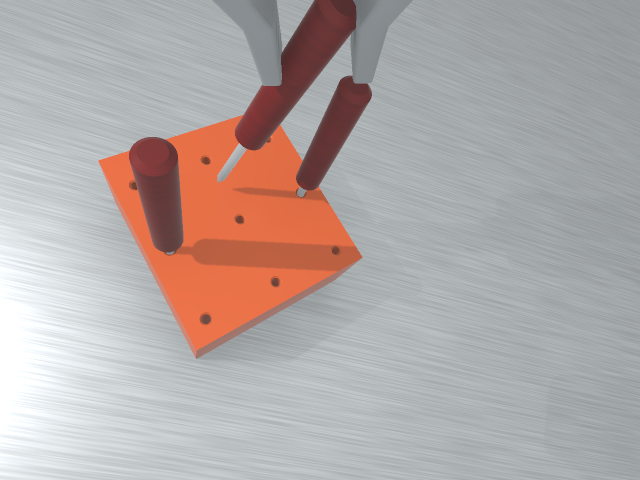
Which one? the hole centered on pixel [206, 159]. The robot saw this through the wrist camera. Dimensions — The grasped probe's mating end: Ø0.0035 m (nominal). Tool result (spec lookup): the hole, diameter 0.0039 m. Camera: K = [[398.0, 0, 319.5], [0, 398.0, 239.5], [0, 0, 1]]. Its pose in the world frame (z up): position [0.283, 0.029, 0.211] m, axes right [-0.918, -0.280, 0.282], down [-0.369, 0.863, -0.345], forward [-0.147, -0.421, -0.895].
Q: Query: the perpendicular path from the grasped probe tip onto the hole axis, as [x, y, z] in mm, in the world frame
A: [9.9, -11.6, 0.0]

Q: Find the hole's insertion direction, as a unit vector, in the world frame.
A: [0.00, 0.00, -1.00]

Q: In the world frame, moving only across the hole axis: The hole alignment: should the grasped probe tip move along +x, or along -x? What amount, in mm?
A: 9.9 mm +x

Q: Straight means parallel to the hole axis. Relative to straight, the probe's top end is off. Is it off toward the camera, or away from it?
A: toward

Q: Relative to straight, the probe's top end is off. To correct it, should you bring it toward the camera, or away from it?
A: away

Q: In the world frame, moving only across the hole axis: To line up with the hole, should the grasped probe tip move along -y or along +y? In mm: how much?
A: 11.6 mm -y

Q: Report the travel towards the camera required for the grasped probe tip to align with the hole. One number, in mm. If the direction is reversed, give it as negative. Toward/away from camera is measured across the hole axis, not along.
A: -14.2

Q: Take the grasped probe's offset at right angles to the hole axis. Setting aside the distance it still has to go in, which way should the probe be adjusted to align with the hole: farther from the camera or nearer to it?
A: Farther

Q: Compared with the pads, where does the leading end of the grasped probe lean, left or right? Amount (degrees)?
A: 30° left

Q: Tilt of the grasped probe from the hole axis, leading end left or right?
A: Left

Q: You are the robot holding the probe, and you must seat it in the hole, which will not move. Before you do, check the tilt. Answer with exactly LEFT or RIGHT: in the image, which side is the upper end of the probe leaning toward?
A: RIGHT

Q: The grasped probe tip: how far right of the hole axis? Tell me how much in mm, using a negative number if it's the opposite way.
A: +5.7

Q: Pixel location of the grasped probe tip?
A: [218, 181]

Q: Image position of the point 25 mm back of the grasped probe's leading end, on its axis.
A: [236, 155]

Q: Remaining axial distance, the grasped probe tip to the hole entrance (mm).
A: 6.2 mm

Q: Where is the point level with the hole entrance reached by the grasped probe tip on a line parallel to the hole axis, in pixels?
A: [217, 188]

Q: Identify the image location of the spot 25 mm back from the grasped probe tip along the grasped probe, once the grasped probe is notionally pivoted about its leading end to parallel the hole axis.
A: [221, 151]
